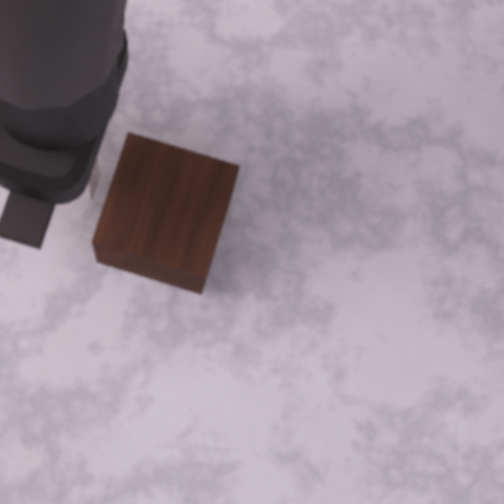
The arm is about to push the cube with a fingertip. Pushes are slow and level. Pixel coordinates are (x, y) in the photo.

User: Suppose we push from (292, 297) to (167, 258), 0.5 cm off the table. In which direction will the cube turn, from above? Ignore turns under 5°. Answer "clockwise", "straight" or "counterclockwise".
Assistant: clockwise
